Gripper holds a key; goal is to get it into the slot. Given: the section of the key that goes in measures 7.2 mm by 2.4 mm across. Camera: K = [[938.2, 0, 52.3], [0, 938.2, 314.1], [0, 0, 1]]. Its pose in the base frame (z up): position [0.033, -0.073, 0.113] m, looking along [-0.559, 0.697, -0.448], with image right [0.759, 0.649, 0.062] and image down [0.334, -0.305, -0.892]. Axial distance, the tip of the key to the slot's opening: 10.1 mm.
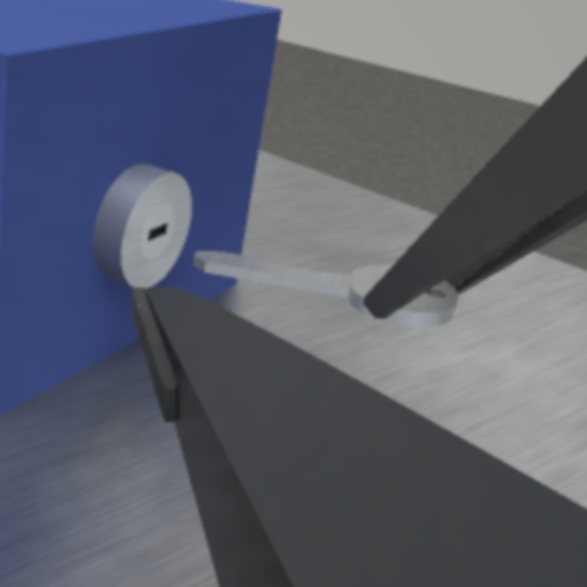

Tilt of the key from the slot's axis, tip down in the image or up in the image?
Down

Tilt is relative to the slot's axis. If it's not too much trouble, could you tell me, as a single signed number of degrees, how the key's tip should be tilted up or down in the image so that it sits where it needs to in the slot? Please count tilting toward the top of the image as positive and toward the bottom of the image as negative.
+9°

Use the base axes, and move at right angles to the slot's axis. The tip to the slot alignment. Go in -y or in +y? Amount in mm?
-y, 1.0 mm

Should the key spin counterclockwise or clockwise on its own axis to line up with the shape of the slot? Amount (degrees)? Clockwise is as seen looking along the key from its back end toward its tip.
Unclear from this view: somewhere between 29° clockwise and 2° counterclockwise. I'd look again from closer, or from another side.

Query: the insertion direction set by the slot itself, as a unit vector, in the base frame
[-1.00, 0.00, 0.00]

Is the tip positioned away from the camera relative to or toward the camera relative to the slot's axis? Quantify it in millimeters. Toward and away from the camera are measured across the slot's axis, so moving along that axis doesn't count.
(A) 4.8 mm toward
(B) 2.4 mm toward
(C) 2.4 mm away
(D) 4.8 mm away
C

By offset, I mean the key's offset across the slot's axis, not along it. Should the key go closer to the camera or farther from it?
Closer

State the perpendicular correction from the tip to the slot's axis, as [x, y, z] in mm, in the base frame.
[0.0, -1.0, 3.6]

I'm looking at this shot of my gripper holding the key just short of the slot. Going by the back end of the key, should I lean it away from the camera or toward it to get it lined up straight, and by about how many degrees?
Toward the camera, 19°

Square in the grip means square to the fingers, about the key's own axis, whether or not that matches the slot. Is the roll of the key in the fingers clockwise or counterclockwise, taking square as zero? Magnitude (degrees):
Can't tell exactly from this view: probably between 1° counterclockwise and 32° counterclockwise. I'd look again from closer, or from another side.

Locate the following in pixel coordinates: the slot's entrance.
(157, 231)

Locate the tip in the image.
(195, 258)

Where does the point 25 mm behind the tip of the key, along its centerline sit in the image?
(307, 278)

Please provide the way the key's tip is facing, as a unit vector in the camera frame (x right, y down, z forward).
[-0.94, -0.19, 0.27]

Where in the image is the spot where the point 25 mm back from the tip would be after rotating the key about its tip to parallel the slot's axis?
(294, 293)

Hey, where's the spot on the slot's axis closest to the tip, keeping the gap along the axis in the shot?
(194, 244)
